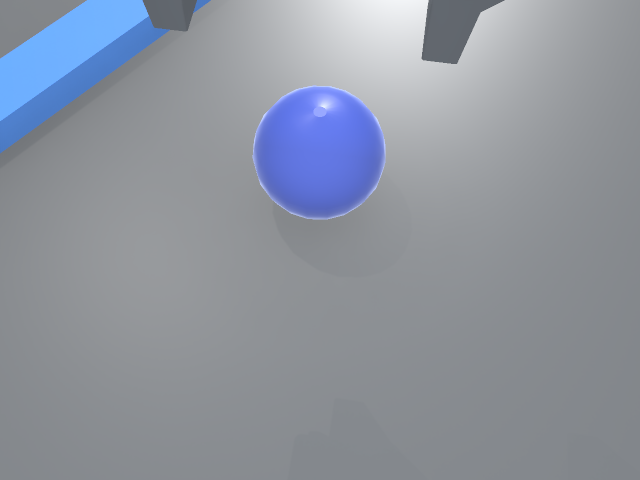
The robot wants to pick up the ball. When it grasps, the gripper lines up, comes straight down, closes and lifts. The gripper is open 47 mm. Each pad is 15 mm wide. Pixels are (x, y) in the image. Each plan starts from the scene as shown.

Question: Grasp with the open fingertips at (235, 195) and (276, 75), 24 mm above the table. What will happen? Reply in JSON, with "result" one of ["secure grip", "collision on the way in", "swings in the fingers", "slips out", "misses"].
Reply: {"result": "slips out"}

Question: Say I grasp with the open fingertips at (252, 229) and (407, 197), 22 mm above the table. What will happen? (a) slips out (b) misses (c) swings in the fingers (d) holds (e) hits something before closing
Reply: a
